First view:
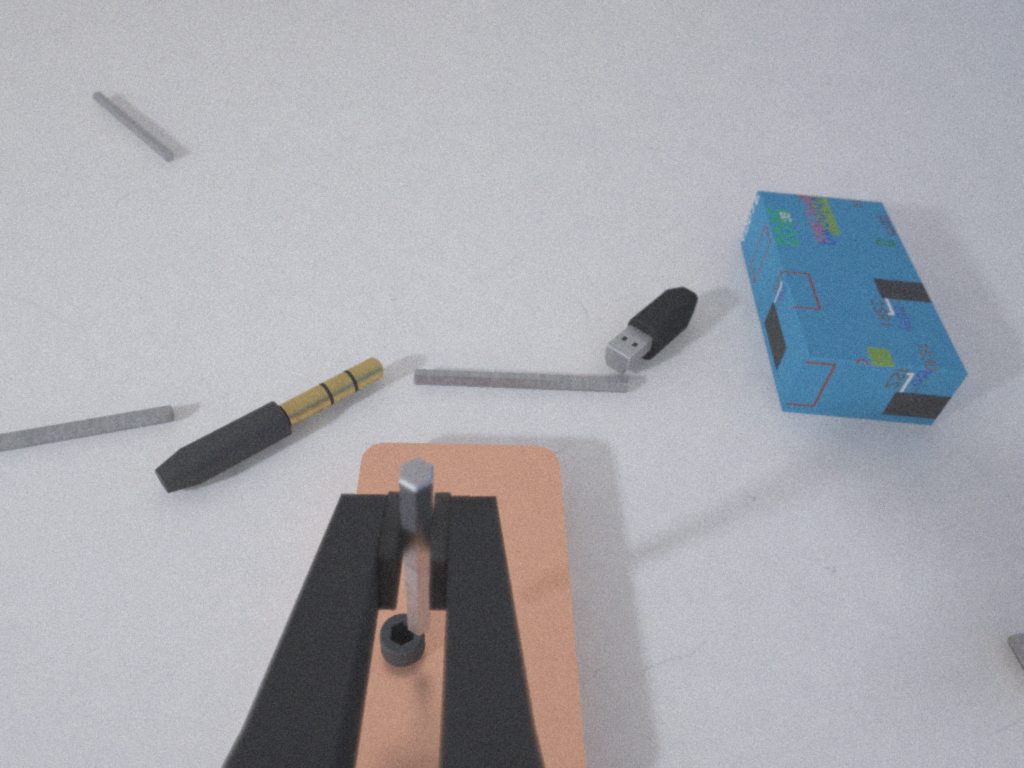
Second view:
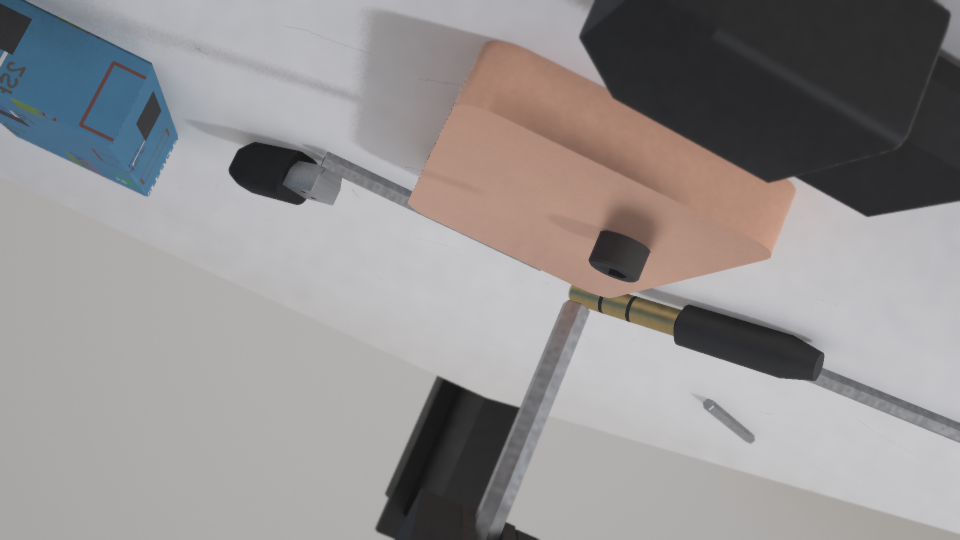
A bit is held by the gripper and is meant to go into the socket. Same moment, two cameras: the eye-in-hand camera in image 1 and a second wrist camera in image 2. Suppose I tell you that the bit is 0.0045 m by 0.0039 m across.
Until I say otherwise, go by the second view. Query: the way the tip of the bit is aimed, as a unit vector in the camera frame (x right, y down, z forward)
[0.39, -0.86, 0.32]
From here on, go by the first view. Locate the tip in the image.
[419, 623]
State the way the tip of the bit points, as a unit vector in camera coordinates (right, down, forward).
[-0.09, 0.56, 0.82]
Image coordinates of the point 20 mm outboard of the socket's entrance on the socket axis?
[397, 580]
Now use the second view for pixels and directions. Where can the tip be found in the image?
[577, 306]
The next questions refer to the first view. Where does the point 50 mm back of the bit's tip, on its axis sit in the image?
[417, 506]
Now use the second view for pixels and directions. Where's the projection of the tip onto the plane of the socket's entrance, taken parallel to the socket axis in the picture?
[595, 261]
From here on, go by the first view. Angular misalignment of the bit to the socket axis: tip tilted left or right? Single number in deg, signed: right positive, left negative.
0
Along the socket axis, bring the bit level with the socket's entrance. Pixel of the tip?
[420, 642]
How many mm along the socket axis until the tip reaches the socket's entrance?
7.7 mm
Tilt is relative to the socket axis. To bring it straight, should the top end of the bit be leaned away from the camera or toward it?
Lean it 10 degrees away from the camera.
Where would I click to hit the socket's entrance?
[402, 633]
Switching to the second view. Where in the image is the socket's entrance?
[612, 272]
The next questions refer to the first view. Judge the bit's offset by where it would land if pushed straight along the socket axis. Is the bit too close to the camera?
Yes.
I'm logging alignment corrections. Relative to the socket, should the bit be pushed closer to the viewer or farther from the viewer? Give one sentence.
It should be pushed farther from the viewer.
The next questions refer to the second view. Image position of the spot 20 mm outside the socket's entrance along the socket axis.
[563, 388]
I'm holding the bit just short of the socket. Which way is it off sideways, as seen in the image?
Left.
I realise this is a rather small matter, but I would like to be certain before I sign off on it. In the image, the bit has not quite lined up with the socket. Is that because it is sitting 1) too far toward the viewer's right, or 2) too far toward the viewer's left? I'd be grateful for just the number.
2
